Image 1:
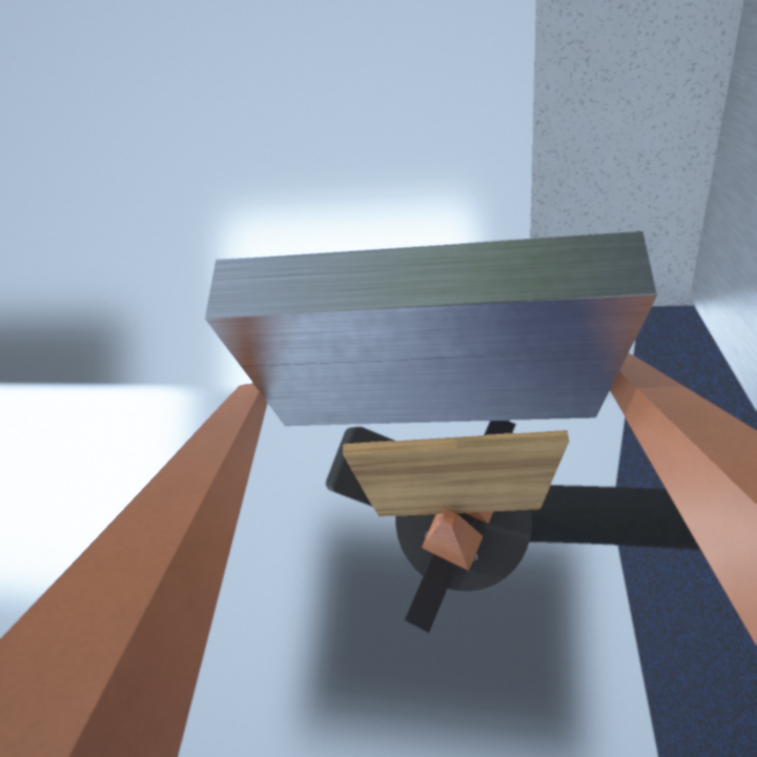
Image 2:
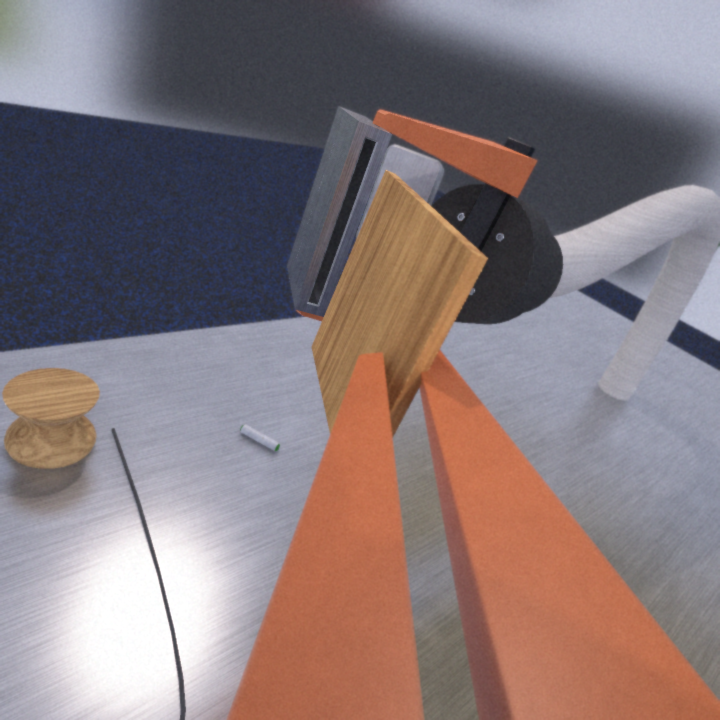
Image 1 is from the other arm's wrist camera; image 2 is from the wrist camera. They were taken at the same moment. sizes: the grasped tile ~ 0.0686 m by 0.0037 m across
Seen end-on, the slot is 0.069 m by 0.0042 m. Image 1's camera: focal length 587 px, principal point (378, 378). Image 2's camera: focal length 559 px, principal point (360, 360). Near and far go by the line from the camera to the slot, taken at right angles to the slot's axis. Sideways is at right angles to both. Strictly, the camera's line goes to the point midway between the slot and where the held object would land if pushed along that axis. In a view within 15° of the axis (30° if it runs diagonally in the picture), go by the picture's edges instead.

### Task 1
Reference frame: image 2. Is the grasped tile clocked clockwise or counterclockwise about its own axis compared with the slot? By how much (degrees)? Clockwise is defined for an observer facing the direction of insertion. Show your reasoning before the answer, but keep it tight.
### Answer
Across its leading end, its midline runs from (315, 347) to (390, 171)
Matched to the slot, that would run from (319, 348) to (386, 170)
So it's rolled about 2° clockwise
Answer: Clockwise, 2°

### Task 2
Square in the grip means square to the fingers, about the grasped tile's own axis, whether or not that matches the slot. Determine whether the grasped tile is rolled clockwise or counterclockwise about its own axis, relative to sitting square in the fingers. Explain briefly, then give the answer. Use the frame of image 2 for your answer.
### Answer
Across its leading end, its midline runs from (315, 347) to (390, 171)
Square in the fingers, that would run from (358, 350) to (340, 165)
So it's rolled about 28° clockwise
Answer: Clockwise

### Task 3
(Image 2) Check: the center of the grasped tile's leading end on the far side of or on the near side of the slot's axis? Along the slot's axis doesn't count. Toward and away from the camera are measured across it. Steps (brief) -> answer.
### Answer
Leading end at (350, 265), slot at (340, 227)
Gap along the axis ≈ 32.9 mm
Pushed straight in, it lands at (337, 237)
Its miss has a component of 7.3 px to the far side
Scale that way ≈ 2.42 px/mm
Offset = 7.3 / 2.42 = 3.0 mm
Answer: Far side
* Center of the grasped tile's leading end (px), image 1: (453, 442)
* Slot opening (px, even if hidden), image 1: (434, 398)
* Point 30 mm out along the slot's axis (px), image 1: (439, 439)
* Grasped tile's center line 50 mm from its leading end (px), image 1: (456, 488)
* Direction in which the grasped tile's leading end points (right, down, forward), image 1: [-0.14, -0.44, -0.89]
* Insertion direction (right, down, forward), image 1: [-0.14, -0.44, -0.89]
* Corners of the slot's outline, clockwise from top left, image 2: (366, 138), (376, 142), (317, 305), (308, 302)
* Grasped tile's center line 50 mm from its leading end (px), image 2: (379, 329)
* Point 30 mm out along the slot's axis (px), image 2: (352, 252)
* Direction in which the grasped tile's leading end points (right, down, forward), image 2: [-0.18, -0.49, 0.85]
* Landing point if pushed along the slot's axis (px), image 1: (450, 398)
